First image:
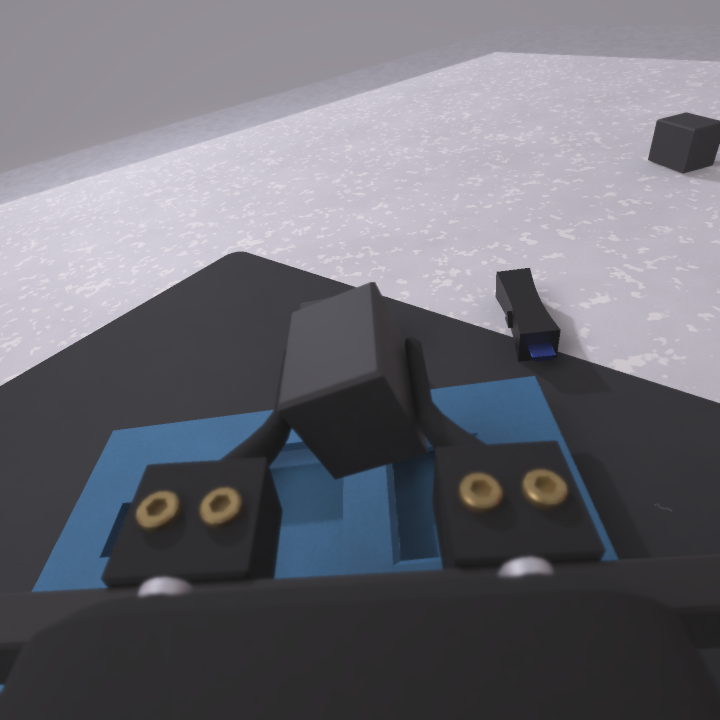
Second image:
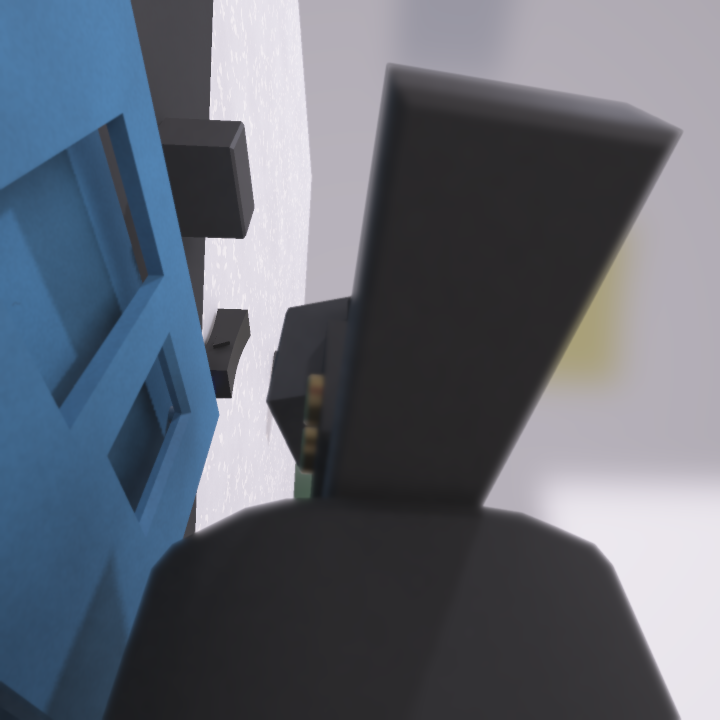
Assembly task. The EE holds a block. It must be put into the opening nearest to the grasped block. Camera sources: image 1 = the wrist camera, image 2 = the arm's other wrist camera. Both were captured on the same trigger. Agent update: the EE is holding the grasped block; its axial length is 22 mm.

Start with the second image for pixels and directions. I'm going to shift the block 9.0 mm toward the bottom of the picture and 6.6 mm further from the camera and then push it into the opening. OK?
Not yet. Tilt the block's back end 9° toward the bottom of the picture and 12° further from the camera, pivoting on its leading end. Then make that move, and push it straight in.
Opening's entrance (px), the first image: [440, 492]
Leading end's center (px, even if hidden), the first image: [378, 415]
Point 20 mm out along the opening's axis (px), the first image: [435, 437]
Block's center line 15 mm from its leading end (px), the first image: [346, 365]
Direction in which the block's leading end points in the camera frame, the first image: [0.40, 0.68, 0.61]
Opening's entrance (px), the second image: [158, 429]
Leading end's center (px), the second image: [290, 385]
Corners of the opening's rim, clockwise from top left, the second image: [168, 342], [188, 412], [146, 525], [113, 454]
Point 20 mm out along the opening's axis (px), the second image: [259, 431]
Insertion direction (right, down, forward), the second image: [-1.00, -0.02, -0.05]
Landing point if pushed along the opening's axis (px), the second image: [148, 382]
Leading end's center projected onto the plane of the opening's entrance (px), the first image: [393, 490]

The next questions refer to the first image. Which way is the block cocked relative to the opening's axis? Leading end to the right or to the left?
Right

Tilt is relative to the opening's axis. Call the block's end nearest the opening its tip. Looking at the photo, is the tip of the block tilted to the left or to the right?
To the right.

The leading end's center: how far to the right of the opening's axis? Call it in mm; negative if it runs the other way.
-11.0

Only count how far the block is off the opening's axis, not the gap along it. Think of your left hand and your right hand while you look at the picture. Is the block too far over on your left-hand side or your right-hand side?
It's too far over on the left-hand side.
